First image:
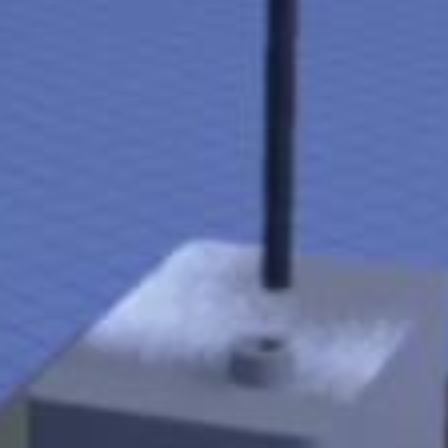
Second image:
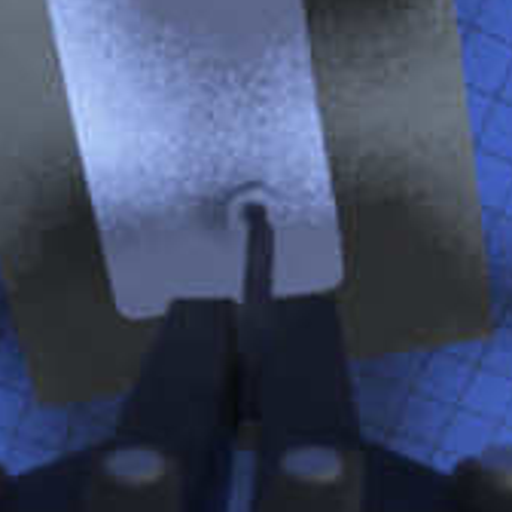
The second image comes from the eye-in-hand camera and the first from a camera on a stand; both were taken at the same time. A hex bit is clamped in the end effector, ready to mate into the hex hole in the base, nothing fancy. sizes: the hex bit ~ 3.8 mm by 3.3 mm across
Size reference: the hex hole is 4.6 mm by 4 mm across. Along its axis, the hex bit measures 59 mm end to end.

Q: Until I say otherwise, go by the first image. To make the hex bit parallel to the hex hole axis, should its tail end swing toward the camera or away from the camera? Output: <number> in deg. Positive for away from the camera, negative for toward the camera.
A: 0.0
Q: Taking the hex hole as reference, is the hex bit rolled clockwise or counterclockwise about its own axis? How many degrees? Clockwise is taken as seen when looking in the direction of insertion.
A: Can't tell exactly from this view: somewhere between 18.0° clockwise and 11.0° counterclockwise. A closer look or another angle would help.
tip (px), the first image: (275, 287)
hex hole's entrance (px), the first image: (263, 344)
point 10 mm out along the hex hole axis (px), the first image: (265, 263)
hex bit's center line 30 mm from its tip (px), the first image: (281, 31)
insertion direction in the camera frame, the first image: [0.03, 0.94, 0.35]
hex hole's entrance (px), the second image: (253, 214)
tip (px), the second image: (261, 230)
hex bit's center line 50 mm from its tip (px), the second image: (252, 395)
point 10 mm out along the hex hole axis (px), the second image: (251, 238)
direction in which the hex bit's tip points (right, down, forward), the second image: [-0.04, -0.38, 0.92]
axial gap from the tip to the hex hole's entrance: 7 mm
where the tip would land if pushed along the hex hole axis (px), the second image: (262, 213)
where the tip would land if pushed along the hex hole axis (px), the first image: (274, 346)
